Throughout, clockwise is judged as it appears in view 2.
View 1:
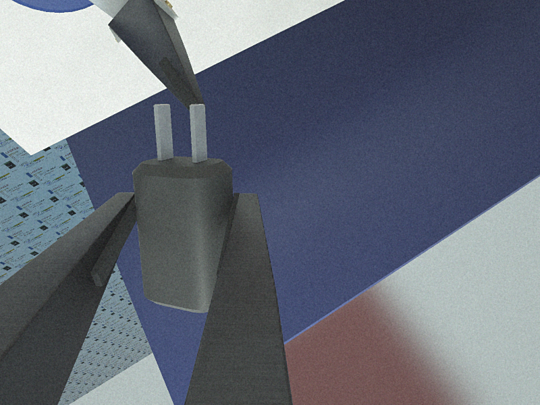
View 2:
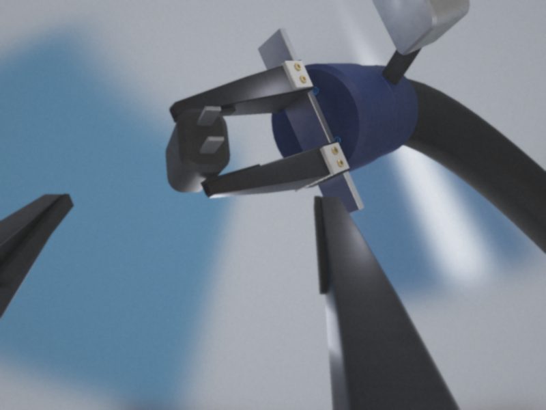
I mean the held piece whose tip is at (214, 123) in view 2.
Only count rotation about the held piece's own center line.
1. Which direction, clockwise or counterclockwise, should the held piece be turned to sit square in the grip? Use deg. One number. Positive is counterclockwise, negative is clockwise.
18
